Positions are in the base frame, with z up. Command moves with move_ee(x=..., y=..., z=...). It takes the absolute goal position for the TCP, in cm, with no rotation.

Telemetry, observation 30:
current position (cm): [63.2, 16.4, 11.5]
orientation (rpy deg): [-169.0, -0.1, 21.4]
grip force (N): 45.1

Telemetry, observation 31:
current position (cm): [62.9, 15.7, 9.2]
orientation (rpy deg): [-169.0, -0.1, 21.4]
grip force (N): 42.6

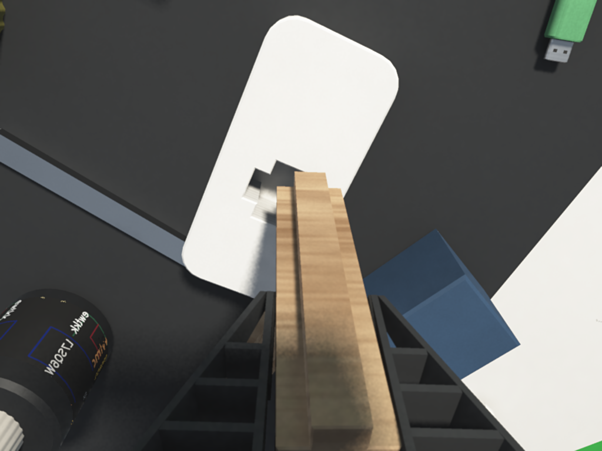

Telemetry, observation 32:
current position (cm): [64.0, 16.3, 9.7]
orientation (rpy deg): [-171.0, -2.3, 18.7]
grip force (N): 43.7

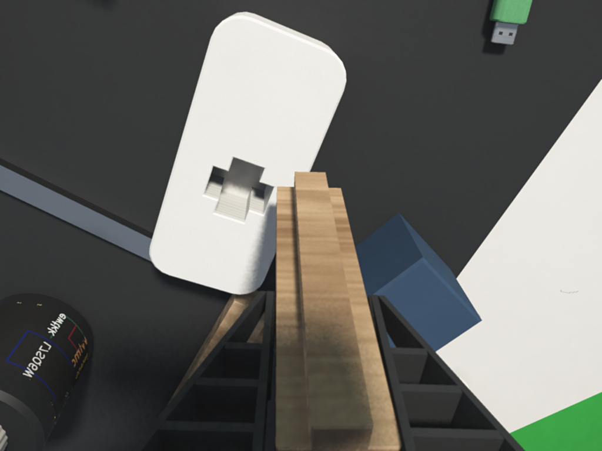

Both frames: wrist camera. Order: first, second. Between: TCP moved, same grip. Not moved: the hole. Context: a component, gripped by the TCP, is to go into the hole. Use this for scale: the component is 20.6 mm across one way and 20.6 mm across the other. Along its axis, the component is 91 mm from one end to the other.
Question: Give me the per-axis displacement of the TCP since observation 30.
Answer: [0.8, -0.1, -1.8]
